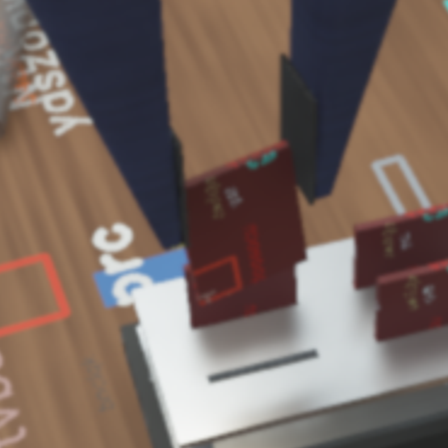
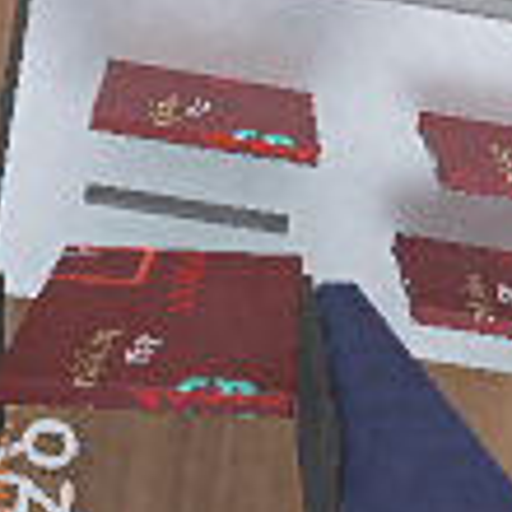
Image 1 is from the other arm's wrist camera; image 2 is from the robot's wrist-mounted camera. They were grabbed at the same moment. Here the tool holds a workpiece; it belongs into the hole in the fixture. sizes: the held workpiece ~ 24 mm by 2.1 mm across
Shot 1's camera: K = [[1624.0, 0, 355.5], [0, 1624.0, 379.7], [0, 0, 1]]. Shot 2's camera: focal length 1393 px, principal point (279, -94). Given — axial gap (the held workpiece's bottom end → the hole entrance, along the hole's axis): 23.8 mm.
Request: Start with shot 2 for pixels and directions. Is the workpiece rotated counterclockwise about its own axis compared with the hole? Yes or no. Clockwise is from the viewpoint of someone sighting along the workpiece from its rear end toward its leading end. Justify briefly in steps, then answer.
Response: Across its leading end, its midline runs from (67, 253) to (302, 264)
Matched to the hole, that would run from (68, 236) to (300, 281)
So it's rolled about 9° counterclockwise
Answer: yes
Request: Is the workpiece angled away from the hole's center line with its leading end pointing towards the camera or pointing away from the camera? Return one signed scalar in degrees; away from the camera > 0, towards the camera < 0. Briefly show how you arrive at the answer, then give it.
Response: If it were straight, the workpiece would be seen about 24° from end-on
It's seen about 20° from end-on
Its rear end leans 24 - 20 = 4° towards the camera, so its leading end points away from the camera
Answer: 4
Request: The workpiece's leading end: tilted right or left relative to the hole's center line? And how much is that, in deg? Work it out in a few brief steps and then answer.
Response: Leading end at (184, 259)
30 mm back along its center line: (144, 387)
If it were straight, that would be at (170, 413)
The difference has a component of 28.3 px left
At about 12.51 px/mm, that's 28.3 / 12.51 = 2.3 mm
Its rear end leans asin(2.3 / 30) = 4° that way, so its leading end points right
Answer: right, 4°
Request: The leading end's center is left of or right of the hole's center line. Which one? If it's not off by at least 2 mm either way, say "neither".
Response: neither
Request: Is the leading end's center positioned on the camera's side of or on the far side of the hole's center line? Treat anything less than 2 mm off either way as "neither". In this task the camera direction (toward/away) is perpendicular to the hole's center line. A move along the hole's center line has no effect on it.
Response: camera's side
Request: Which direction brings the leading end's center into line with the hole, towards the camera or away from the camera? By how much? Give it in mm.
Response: away, 4.1 mm
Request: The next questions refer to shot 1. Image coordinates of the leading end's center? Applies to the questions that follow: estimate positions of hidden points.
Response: (253, 280)
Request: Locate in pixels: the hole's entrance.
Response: (263, 366)
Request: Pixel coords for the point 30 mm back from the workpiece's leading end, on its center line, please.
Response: (231, 173)
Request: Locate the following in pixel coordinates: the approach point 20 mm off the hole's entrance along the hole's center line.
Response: (259, 306)
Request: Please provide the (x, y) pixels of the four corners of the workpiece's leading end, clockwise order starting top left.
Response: (196, 299), (304, 254), (308, 260), (200, 306)
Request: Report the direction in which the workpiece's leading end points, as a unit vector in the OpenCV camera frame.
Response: [0.08, 0.62, 0.78]
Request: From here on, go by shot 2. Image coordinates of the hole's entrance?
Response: (186, 209)
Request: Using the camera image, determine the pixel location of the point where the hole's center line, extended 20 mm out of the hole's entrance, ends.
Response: (179, 280)
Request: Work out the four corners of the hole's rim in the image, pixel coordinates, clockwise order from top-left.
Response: (86, 182), (290, 215), (286, 235), (83, 202)
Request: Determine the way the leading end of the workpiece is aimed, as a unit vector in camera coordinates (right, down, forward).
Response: [0.04, -0.09, 0.99]
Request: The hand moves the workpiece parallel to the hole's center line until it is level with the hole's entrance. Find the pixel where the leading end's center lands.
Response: (192, 176)
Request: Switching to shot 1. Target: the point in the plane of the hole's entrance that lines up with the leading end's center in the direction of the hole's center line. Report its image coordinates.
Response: (257, 351)
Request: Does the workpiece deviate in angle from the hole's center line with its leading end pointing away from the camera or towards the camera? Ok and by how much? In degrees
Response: towards, 2°
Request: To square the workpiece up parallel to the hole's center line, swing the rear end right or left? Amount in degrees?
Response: right, 5°
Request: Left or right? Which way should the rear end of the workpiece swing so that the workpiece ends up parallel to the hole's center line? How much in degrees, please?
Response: right, 5°
